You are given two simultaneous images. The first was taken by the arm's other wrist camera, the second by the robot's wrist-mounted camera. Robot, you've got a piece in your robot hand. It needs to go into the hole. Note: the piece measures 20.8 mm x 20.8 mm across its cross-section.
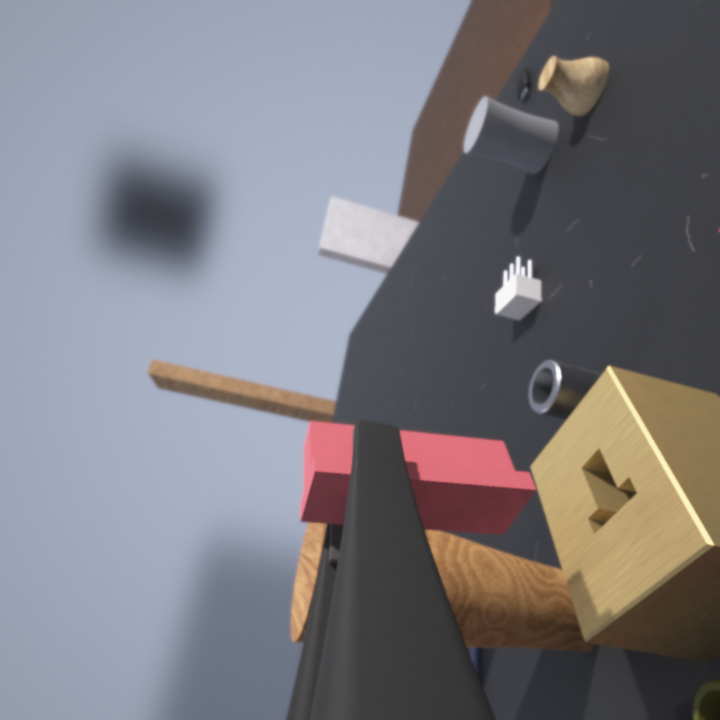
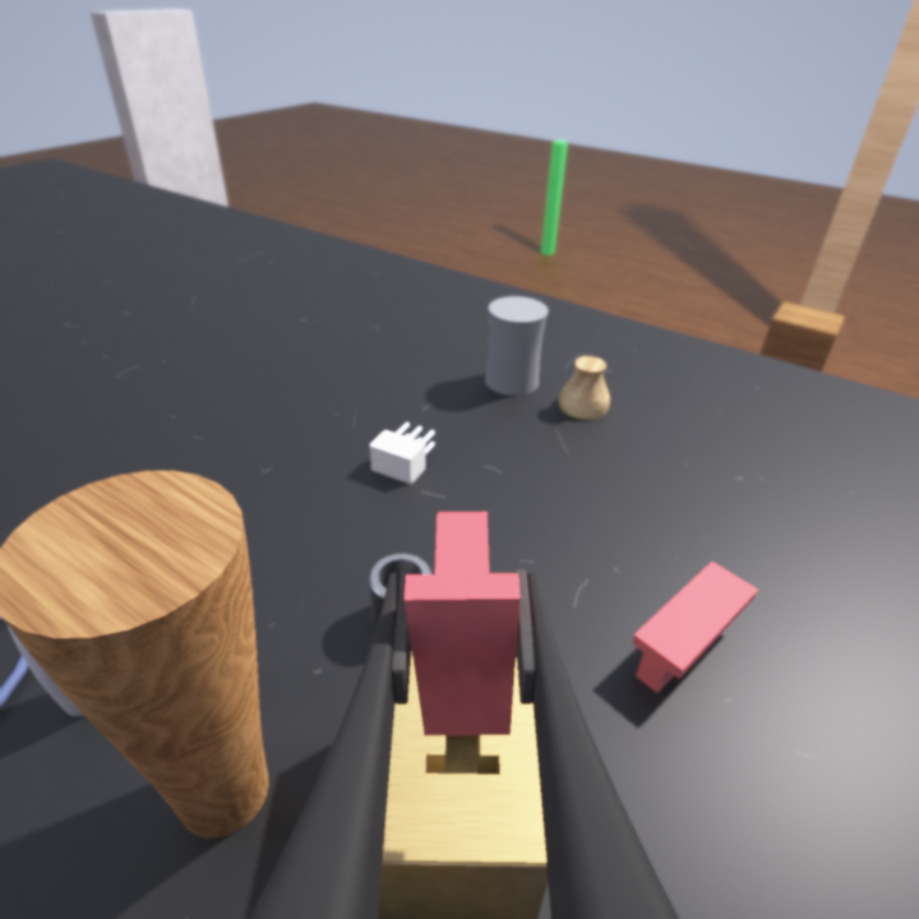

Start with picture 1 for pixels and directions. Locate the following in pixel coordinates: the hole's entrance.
(601, 484)
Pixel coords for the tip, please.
(507, 481)
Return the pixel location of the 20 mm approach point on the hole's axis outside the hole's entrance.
(542, 471)
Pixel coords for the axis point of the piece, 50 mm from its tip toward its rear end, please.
(332, 465)
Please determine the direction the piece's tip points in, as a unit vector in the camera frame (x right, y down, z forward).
[0.97, 0.13, 0.21]
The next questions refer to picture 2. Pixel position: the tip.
(467, 694)
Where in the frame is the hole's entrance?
(462, 738)
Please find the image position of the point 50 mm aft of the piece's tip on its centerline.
(462, 574)
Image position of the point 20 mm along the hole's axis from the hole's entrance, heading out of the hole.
(465, 699)
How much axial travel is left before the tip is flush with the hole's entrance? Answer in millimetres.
32.9 mm
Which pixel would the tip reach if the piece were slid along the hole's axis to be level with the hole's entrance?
(463, 760)
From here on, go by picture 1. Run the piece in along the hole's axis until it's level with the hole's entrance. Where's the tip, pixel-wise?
(610, 503)
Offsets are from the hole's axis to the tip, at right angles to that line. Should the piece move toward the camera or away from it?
away
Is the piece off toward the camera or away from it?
toward
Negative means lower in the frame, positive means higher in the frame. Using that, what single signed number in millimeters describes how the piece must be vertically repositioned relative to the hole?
+4.8 mm
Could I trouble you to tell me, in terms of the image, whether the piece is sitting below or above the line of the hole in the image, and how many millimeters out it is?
Below, 4.8 mm
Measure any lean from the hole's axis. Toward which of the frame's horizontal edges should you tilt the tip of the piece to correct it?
Toward the bottom edge
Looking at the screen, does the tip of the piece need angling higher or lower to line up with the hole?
Lower
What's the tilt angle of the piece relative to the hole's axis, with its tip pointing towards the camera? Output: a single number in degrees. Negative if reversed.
-2
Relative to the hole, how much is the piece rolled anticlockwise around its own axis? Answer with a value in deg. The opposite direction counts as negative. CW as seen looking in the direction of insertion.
0
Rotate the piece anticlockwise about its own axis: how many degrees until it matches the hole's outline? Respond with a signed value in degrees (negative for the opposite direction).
0
